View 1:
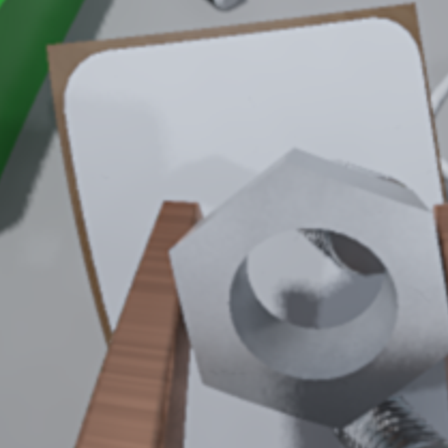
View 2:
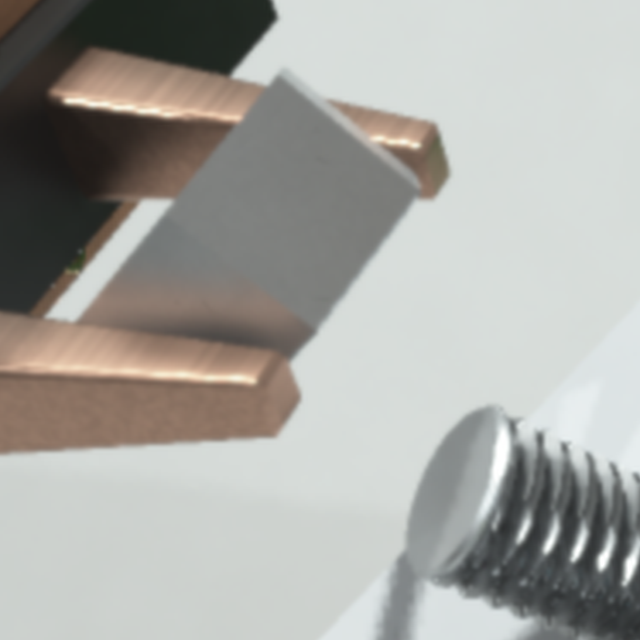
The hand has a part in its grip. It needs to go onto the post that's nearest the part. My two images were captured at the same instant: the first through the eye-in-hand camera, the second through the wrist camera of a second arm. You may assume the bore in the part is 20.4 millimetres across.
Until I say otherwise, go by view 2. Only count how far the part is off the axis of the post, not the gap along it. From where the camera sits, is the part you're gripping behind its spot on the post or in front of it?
Behind

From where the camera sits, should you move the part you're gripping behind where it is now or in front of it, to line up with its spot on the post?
In front

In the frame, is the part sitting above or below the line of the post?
Above

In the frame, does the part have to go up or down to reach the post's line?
It has to go down in the frame.

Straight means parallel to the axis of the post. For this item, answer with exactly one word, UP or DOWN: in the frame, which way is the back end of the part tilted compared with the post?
UP

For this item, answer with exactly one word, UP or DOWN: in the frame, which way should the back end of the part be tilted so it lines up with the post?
DOWN

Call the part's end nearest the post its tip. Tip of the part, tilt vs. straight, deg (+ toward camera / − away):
12°
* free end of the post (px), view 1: (376, 228)
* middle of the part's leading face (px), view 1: (316, 267)
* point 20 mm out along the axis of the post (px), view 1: (426, 254)
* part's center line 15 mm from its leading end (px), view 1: (313, 301)
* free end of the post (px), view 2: (451, 489)
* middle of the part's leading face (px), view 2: (321, 303)
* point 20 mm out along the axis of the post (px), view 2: (270, 412)
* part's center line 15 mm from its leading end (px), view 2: (196, 207)
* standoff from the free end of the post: 16.5 mm
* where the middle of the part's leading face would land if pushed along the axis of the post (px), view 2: (462, 369)
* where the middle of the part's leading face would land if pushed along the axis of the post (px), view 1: (288, 240)
